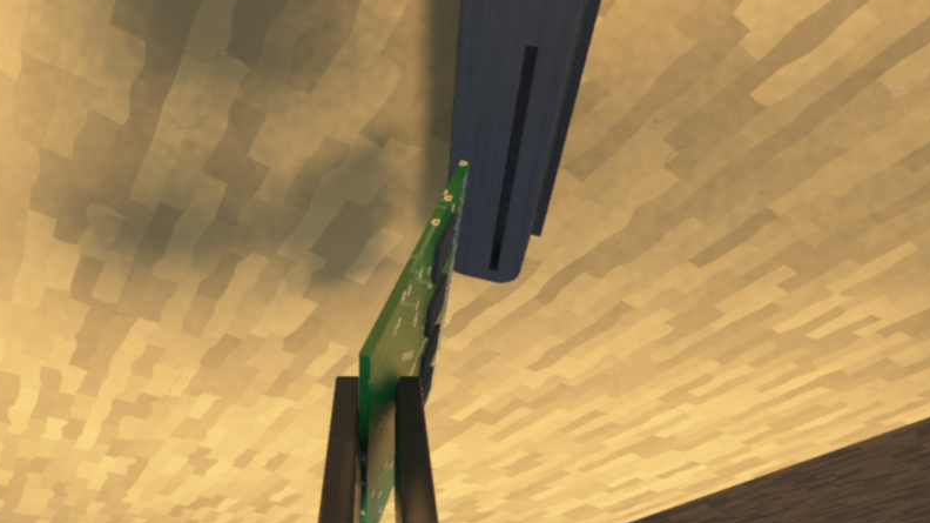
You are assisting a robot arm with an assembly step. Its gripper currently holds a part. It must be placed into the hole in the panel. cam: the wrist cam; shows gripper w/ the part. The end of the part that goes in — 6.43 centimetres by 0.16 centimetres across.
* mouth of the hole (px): (508, 179)
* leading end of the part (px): (445, 291)
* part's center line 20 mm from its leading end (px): (416, 357)
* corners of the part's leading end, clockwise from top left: (460, 165), (469, 167), (435, 379), (429, 377)
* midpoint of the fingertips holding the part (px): (378, 429)
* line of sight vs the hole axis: 40°
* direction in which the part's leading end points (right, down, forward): [0.36, -0.68, 0.64]
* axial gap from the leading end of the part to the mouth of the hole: 3.34 cm
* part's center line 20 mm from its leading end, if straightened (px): (418, 365)
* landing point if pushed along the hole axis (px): (482, 192)
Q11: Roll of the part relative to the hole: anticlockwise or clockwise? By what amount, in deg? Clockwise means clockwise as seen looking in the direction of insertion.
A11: clockwise, 1°
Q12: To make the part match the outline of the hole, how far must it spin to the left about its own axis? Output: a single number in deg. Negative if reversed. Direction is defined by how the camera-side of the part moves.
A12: +1
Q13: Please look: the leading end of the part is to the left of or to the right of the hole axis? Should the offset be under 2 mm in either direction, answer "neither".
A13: left
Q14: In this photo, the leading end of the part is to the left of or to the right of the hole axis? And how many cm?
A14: left, 0.49 cm
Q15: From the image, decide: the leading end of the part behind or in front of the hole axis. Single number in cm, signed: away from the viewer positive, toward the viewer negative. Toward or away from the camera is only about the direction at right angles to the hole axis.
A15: +0.63
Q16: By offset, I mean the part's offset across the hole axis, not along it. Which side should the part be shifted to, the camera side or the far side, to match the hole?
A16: The camera side, 6.3 mm.
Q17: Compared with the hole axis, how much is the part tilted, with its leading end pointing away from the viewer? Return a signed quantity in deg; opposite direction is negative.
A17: +6
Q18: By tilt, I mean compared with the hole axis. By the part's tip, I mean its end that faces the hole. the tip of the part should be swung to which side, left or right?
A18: left
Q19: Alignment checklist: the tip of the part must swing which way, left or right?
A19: left
